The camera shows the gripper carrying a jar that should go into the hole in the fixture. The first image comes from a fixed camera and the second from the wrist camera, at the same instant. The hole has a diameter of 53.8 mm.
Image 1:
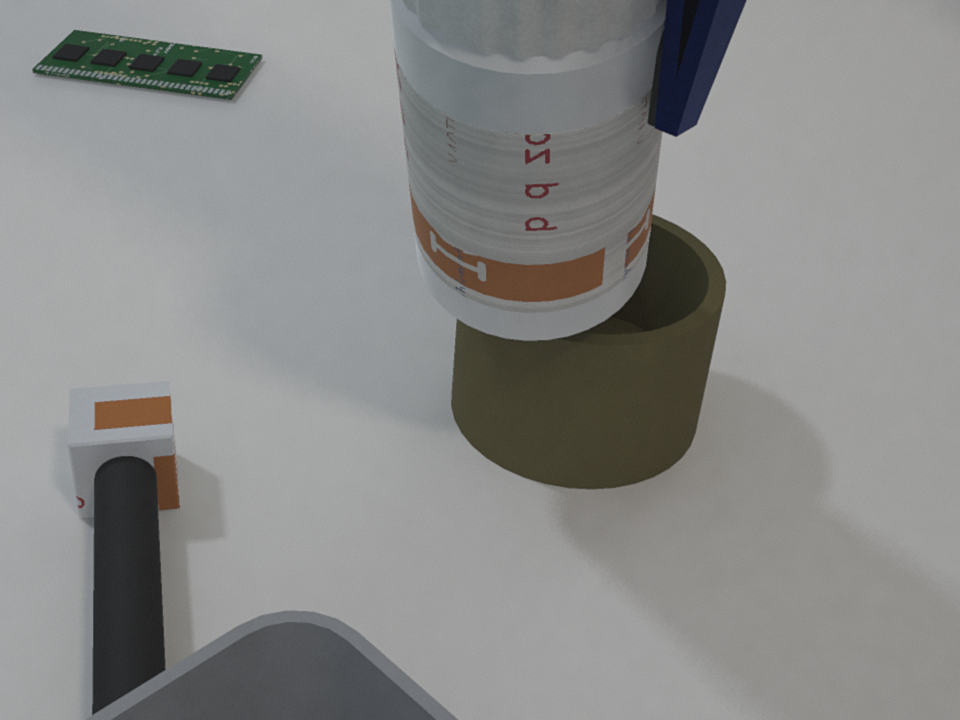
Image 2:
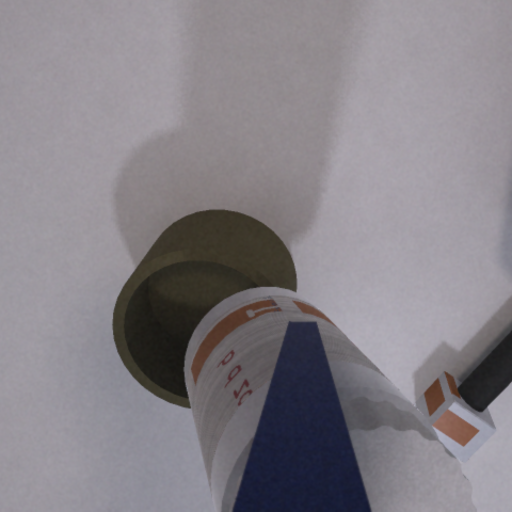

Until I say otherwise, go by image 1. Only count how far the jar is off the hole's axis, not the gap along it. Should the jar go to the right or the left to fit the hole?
It should go to the right.
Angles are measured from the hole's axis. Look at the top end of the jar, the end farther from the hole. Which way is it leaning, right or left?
Left
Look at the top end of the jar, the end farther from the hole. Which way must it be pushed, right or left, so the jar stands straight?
Right
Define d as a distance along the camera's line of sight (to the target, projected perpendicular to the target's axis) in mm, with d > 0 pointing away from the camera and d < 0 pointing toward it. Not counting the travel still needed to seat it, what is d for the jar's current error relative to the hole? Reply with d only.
-16.6
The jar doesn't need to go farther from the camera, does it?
Yes, it does.
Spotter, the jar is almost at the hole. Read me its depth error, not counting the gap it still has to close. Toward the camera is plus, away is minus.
+16.6 mm
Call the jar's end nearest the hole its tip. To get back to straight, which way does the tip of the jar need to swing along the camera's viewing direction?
Toward the camera
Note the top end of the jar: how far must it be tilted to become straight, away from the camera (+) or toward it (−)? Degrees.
20°
